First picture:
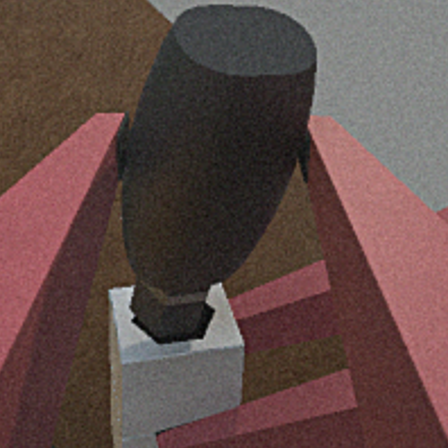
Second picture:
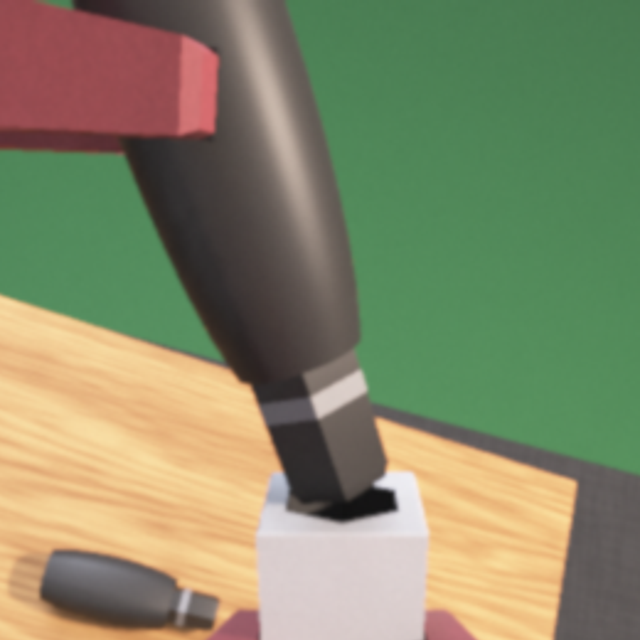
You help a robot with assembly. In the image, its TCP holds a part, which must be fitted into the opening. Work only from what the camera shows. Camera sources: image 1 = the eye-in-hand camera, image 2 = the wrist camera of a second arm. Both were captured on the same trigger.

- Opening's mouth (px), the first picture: (173, 315)
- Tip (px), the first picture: (165, 308)
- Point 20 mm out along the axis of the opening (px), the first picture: (175, 253)
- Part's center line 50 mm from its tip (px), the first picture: (204, 180)
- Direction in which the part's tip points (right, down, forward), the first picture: [-0.22, 0.75, 0.63]
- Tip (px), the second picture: (341, 480)
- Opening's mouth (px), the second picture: (342, 500)
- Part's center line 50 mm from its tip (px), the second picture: (241, 188)
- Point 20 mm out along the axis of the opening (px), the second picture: (342, 388)
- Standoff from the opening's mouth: 2.8 mm
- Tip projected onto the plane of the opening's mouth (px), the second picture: (341, 495)
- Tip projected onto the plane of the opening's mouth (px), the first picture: (165, 316)
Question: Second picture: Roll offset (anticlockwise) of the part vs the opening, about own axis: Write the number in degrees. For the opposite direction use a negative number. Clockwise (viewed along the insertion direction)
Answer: 5
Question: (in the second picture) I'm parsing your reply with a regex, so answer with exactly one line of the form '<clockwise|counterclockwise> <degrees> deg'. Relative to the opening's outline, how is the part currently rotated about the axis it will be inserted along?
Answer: counterclockwise 5 deg
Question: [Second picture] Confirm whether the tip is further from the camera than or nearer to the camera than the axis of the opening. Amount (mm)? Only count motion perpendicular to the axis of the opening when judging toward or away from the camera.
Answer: Further, 2.3 mm
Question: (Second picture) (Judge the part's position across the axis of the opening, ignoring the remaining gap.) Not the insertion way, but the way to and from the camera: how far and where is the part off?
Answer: 2.3 mm too far from the camera
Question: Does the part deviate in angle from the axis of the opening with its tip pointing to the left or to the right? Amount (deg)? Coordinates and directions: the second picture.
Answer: Right, 17 deg
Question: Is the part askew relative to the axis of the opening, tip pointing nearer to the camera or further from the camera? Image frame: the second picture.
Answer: Further
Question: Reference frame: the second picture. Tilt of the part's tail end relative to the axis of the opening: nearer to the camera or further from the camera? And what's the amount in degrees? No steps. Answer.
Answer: Nearer, 6 deg
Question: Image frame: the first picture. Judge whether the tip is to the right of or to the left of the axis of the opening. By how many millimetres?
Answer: Left, 2.2 mm
